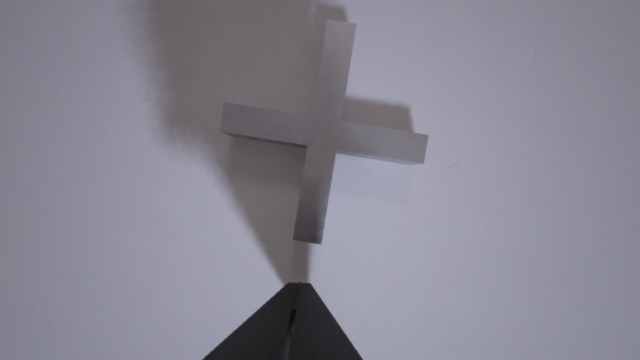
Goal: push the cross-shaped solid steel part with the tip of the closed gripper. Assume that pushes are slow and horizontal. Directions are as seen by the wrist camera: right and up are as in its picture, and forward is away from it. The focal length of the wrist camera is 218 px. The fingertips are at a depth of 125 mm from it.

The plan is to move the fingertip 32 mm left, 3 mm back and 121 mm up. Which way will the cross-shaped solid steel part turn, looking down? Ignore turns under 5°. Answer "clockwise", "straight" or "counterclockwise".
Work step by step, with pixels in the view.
The push goes from [299, 293] to [242, 81].
In the view, it goes mostly up.
The center of mass is at [324, 135].
The push's line passes left of the center of mass.
Pushing up, left of the center of mass, turns it clockwise.
Answer: clockwise

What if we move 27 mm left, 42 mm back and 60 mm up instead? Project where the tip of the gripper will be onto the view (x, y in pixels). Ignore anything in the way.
[216, 192]

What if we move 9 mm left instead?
[284, 293]

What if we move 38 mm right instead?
[365, 293]
